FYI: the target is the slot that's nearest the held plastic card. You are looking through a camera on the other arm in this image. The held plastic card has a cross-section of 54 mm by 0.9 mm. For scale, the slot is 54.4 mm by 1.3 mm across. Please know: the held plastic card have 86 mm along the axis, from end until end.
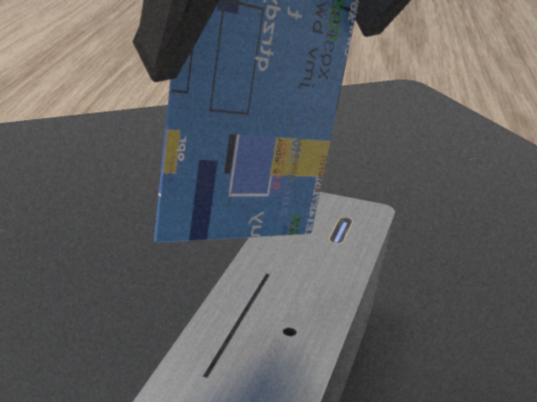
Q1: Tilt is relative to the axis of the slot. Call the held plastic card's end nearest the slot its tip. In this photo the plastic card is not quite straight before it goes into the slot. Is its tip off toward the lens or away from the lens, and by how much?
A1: Toward the lens, 17°

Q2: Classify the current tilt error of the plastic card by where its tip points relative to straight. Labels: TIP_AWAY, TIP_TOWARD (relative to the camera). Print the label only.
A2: TIP_TOWARD

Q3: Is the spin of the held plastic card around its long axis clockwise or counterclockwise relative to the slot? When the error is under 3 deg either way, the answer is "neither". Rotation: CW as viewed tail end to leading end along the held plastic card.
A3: Clockwise

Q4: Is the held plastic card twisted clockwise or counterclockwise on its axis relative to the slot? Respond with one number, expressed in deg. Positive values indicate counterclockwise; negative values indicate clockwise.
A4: -31

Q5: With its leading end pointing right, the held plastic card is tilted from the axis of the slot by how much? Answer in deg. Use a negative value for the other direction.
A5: -5

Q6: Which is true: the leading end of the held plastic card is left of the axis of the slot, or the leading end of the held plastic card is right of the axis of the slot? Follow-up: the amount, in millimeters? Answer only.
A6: 1.5 mm left

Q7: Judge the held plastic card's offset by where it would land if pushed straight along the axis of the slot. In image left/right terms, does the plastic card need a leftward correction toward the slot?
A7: No

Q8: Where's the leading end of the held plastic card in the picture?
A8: (239,237)

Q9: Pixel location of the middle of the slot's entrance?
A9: (239,319)

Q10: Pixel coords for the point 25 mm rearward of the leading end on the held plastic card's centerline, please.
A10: (255,137)

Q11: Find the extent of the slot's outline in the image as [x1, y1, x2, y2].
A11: [203, 273, 268, 374]

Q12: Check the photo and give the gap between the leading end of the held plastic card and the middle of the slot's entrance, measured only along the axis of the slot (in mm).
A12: 27.5

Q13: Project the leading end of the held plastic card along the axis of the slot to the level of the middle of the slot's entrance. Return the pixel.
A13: (234,321)

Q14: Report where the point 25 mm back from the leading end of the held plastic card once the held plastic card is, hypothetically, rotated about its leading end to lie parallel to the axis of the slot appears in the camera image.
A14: (246,144)

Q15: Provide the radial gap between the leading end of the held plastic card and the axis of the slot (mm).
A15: 1.9
